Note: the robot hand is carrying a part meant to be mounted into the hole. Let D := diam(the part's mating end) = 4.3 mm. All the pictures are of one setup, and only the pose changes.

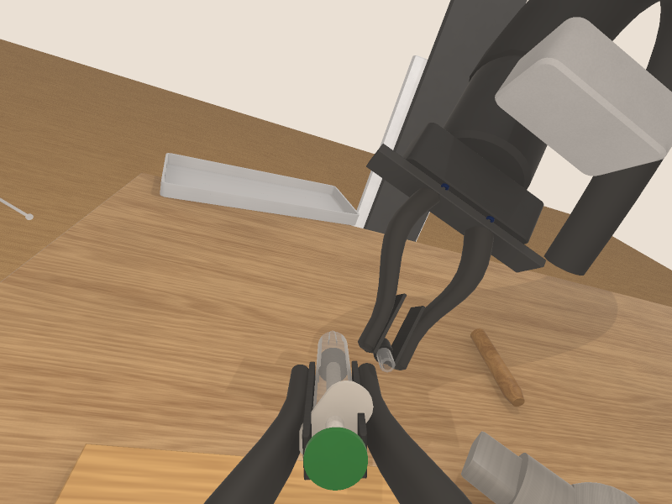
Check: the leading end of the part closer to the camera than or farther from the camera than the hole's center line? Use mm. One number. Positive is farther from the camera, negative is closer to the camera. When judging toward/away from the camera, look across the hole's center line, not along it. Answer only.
-21.6
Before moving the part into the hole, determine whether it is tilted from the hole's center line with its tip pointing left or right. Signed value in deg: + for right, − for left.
-1
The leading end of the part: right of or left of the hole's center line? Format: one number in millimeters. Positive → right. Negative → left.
-23.6
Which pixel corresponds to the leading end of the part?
[332, 334]
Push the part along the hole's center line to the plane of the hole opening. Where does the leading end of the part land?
[332, 333]
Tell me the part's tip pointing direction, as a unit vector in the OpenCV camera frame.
[-0.02, -0.12, 0.99]

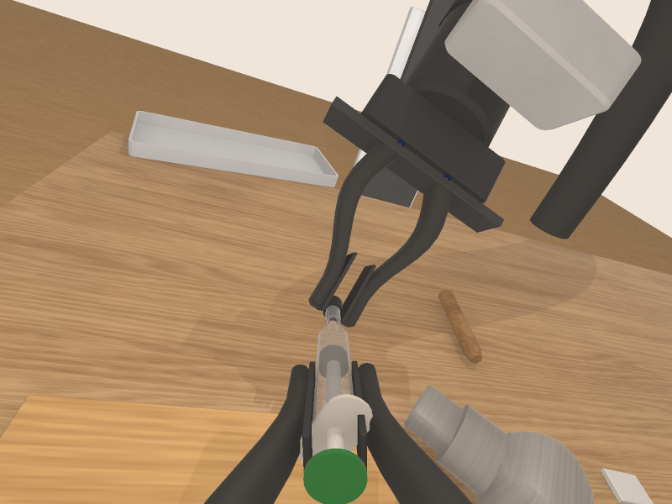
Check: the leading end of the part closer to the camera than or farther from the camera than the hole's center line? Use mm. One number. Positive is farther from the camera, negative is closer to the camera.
-2.2
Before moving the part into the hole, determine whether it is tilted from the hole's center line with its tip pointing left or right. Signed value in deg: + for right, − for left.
0
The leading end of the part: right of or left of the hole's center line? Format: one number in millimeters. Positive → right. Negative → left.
-0.2
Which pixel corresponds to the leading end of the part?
[332, 323]
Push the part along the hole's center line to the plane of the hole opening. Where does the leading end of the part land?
[332, 318]
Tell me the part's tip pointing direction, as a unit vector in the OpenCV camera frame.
[-0.02, -0.24, 0.97]

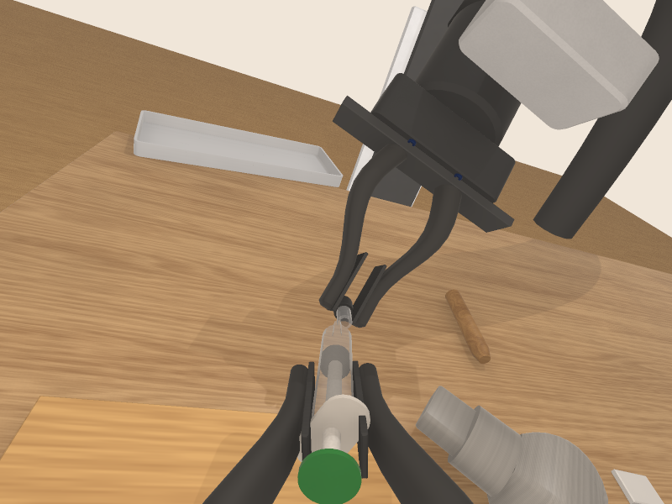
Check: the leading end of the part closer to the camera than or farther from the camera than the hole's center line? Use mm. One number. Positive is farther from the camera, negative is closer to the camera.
-2.2
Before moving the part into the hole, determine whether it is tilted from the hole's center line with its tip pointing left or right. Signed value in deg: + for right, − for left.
+2
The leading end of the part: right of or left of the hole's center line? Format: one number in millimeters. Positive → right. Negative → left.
-3.5
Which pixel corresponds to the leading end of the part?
[337, 323]
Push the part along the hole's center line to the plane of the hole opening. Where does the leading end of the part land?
[337, 318]
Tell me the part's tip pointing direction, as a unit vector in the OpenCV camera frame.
[0.03, -0.24, 0.97]

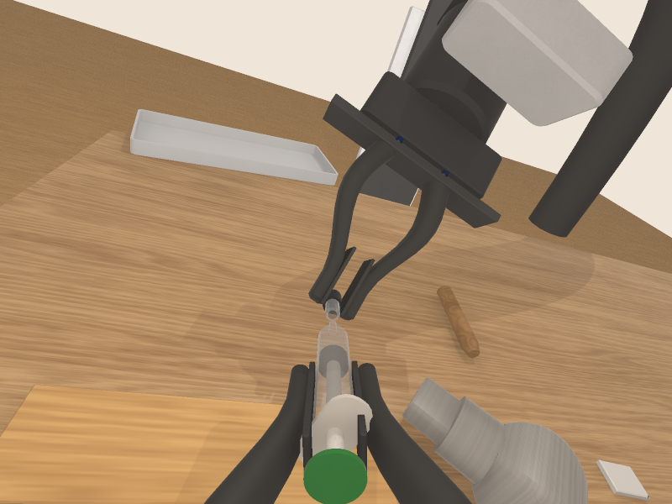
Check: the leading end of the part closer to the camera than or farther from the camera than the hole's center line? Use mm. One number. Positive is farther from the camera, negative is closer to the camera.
0.0
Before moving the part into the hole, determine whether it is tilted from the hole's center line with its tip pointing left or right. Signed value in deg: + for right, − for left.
0
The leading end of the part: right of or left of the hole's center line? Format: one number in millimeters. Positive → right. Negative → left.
0.0
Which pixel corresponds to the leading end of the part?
[332, 323]
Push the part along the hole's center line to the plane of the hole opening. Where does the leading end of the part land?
[332, 314]
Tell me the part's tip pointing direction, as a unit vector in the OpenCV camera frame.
[-0.02, -0.24, 0.97]

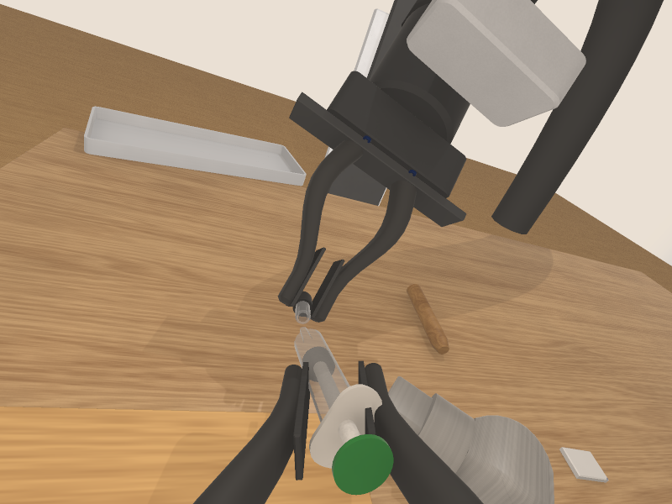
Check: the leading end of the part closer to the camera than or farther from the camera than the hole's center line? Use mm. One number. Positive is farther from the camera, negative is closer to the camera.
+2.8
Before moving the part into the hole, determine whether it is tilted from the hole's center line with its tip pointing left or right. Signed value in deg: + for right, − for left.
-9
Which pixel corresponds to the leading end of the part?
[303, 329]
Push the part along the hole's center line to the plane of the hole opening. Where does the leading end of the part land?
[303, 322]
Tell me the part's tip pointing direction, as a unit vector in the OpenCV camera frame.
[-0.26, -0.18, 0.95]

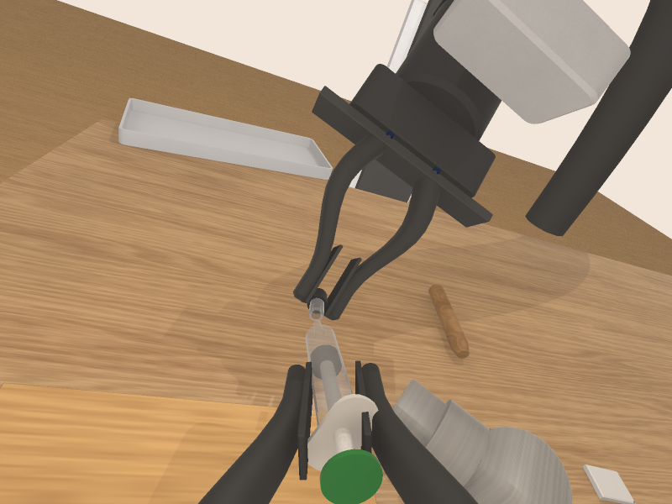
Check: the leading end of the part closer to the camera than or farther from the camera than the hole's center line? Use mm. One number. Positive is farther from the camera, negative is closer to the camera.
+1.3
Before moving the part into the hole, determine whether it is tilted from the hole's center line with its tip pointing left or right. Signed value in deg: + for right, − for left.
-8
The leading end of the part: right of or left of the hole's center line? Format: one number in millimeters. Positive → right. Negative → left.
+0.7
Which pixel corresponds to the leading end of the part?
[317, 323]
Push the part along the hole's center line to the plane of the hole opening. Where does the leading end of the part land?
[317, 317]
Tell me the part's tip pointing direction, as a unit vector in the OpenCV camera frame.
[-0.15, -0.25, 0.96]

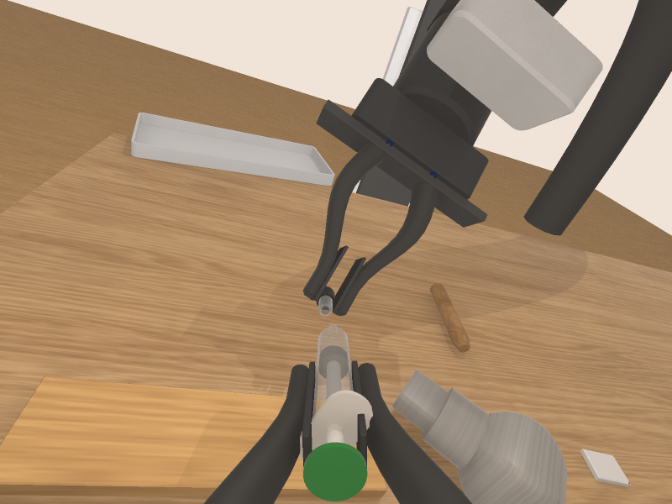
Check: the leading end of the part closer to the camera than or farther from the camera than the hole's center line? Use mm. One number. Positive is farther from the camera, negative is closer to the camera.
-0.2
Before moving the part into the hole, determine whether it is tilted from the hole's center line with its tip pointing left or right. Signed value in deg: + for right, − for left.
0
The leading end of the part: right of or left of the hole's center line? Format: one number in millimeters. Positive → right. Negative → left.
+3.9
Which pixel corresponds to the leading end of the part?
[332, 326]
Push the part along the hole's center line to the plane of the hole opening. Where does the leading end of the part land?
[332, 310]
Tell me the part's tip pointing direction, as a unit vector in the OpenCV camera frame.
[-0.01, -0.21, 0.98]

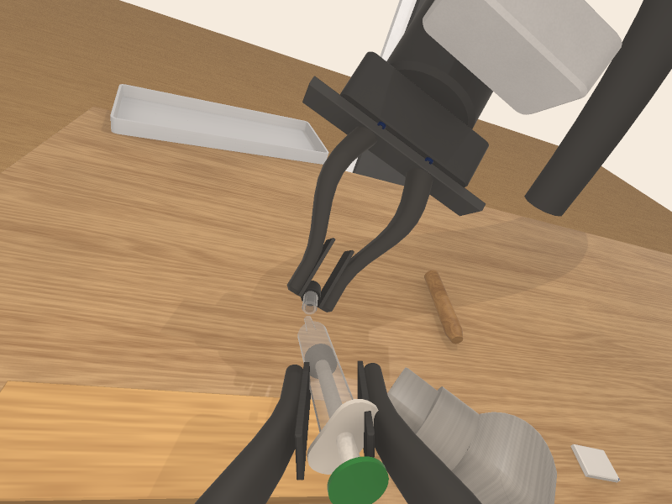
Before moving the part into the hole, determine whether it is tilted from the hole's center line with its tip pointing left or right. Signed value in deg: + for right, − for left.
-11
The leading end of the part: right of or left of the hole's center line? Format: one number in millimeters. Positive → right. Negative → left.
-0.3
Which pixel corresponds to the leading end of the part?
[307, 318]
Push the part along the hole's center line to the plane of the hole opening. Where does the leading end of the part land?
[308, 308]
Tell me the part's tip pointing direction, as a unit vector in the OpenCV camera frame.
[-0.22, -0.30, 0.93]
